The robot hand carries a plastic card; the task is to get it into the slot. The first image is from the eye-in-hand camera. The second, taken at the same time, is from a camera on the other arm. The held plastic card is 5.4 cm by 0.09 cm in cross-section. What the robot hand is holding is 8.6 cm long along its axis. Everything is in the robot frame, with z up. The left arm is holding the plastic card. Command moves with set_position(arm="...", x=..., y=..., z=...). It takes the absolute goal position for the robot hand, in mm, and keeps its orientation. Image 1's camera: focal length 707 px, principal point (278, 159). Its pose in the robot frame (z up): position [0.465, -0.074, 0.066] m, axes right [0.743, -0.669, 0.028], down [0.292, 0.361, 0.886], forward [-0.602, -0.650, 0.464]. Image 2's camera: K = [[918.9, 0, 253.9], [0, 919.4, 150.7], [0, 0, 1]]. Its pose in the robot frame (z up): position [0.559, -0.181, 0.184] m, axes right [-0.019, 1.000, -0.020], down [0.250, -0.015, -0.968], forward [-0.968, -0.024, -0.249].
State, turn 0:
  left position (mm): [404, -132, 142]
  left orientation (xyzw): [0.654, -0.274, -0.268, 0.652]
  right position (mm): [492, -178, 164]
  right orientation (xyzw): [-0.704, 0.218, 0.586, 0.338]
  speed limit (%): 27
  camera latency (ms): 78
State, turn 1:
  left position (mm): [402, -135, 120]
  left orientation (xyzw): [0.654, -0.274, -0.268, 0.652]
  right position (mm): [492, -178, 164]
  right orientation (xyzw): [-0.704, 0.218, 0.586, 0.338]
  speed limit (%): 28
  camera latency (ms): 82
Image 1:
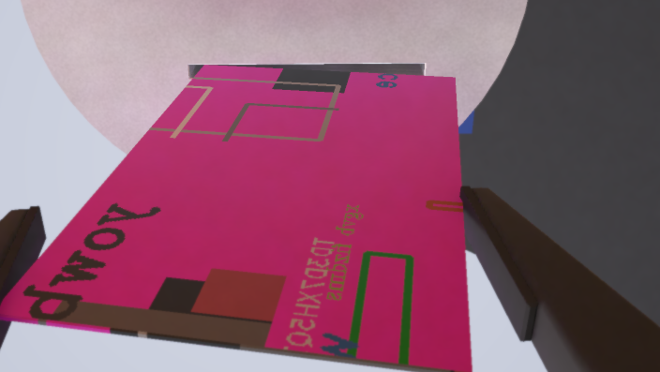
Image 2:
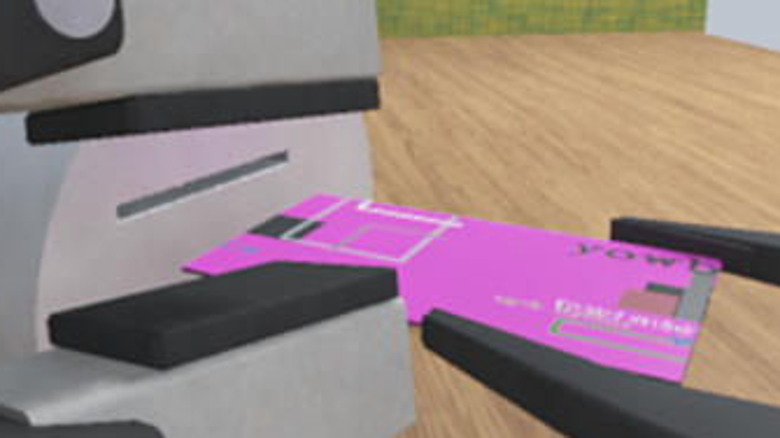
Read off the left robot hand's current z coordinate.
120 mm
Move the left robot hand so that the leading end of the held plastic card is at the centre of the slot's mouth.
set_position(arm="left", x=388, y=-145, z=126)
